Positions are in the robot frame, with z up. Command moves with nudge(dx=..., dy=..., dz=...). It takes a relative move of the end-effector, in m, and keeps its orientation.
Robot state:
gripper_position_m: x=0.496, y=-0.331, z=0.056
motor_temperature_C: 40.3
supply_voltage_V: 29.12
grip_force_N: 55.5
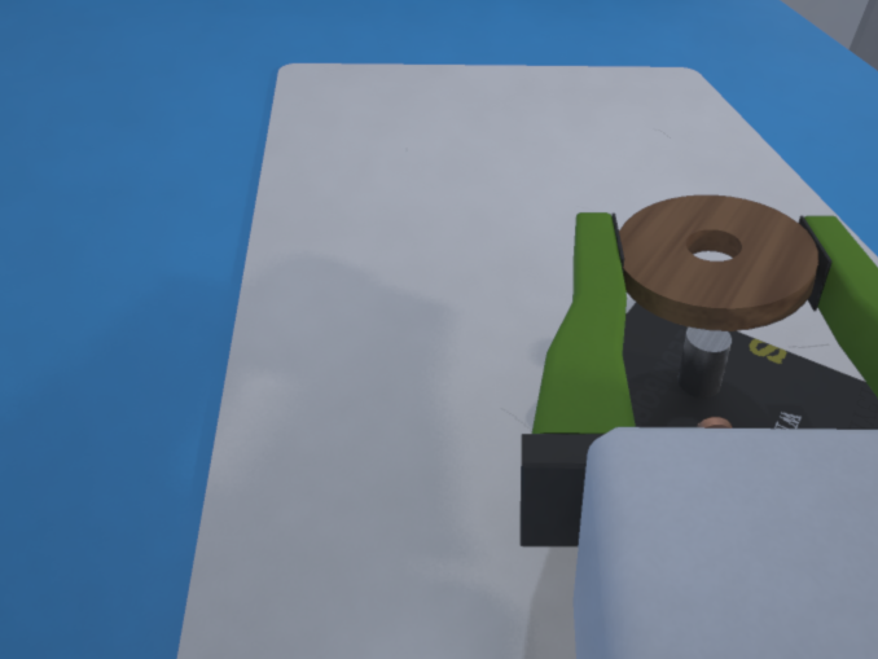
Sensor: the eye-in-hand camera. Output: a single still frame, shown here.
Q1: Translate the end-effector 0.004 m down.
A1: nudge(dx=0.000, dy=0.000, dz=-0.004)
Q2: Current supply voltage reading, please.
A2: 29.12 V
